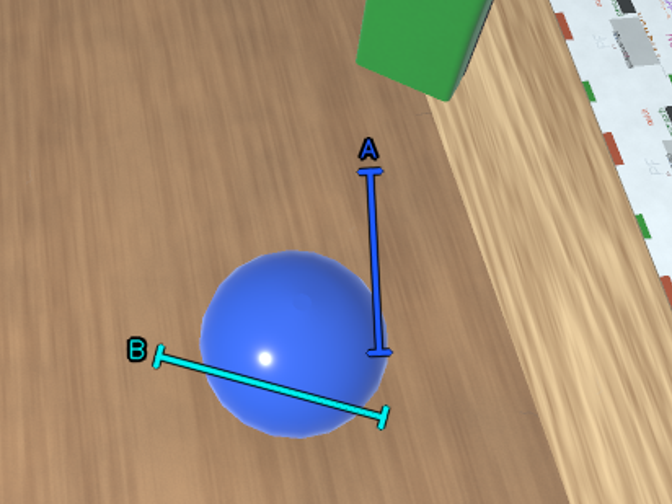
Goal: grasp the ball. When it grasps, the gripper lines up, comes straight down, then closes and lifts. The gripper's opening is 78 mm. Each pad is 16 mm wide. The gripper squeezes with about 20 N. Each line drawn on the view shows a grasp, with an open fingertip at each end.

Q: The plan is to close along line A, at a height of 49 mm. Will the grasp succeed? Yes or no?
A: No
